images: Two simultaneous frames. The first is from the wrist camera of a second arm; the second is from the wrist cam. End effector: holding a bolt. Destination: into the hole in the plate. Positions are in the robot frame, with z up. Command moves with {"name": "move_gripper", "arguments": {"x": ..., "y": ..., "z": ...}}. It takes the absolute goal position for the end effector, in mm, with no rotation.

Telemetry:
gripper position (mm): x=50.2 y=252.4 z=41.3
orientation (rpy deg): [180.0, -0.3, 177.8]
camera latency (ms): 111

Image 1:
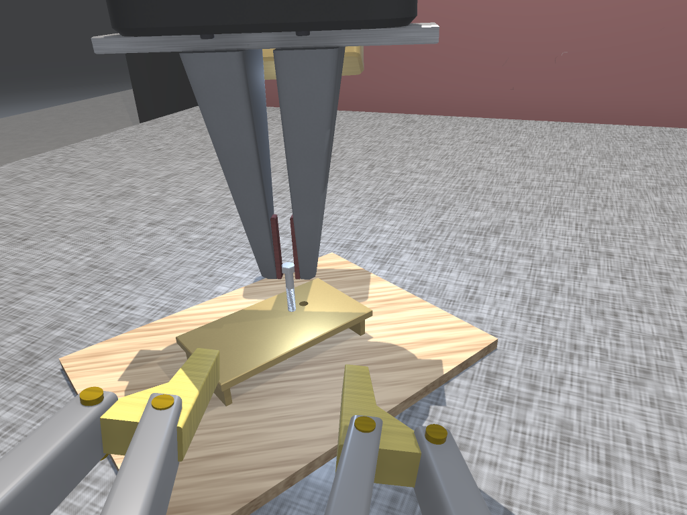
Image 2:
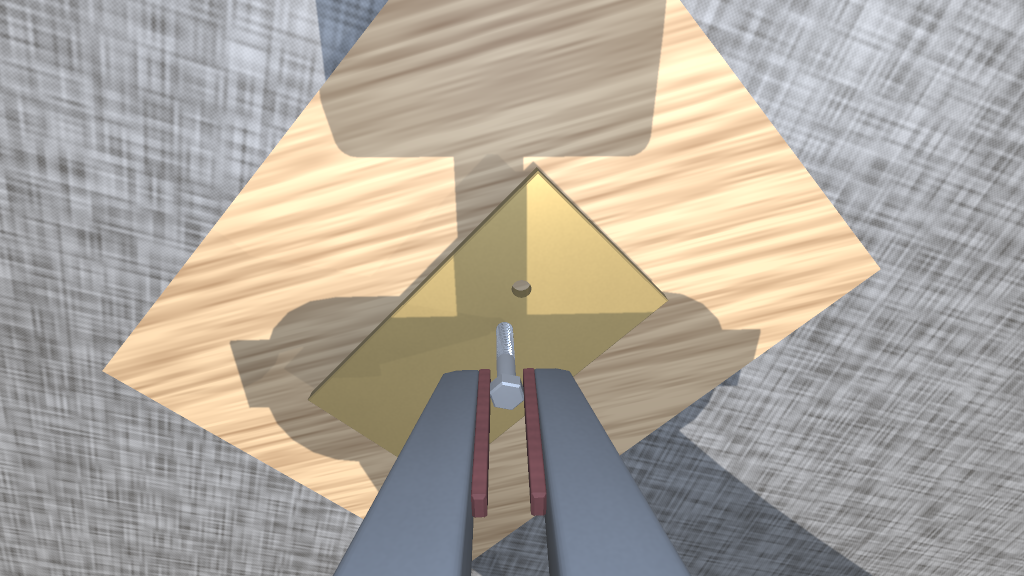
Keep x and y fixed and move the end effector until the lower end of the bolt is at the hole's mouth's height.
{"name": "move_gripper", "arguments": {"x": 50.2, "y": 252.4, "z": 39.2}}
